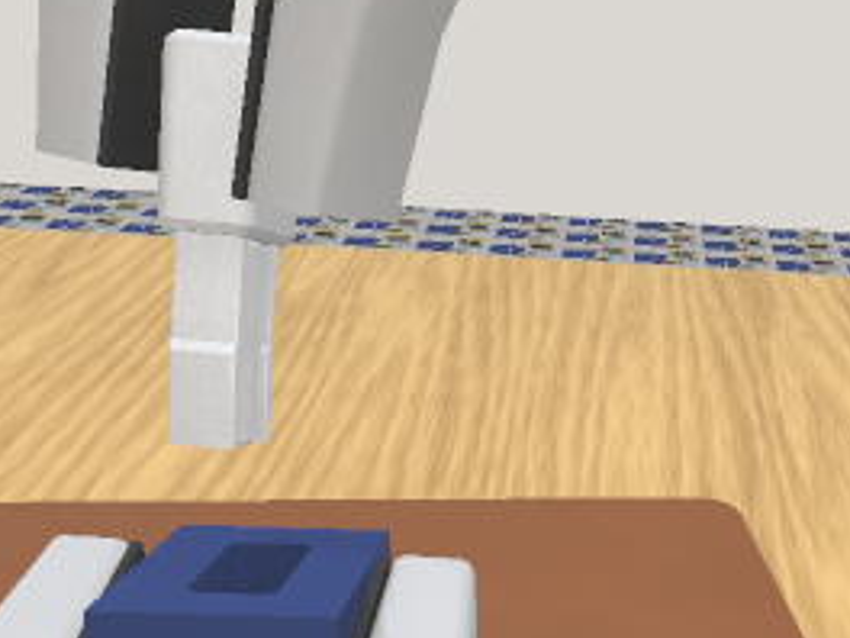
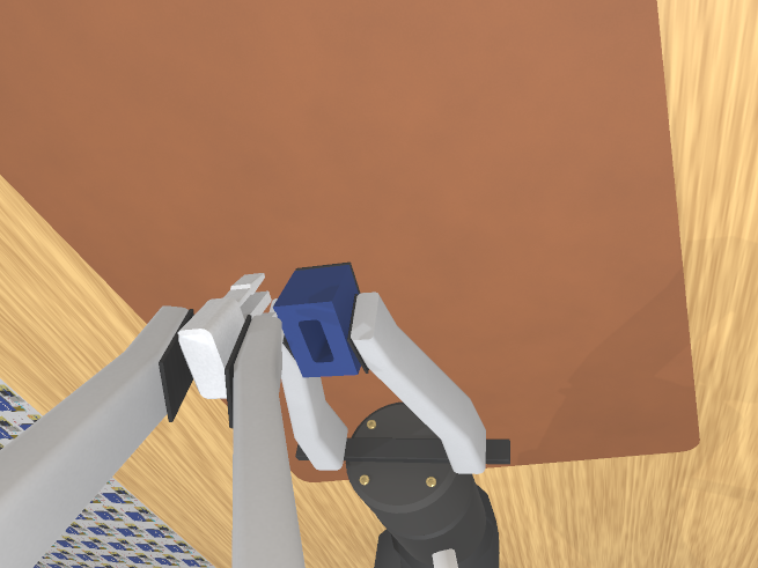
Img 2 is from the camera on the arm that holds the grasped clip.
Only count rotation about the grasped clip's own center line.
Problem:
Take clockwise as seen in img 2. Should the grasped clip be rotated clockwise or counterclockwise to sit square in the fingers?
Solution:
Clockwise
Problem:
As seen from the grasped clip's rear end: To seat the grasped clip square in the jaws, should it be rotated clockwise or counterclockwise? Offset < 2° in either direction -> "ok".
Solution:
Clockwise
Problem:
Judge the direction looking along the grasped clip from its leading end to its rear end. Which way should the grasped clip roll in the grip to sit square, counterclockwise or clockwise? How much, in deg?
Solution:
16.5° counterclockwise
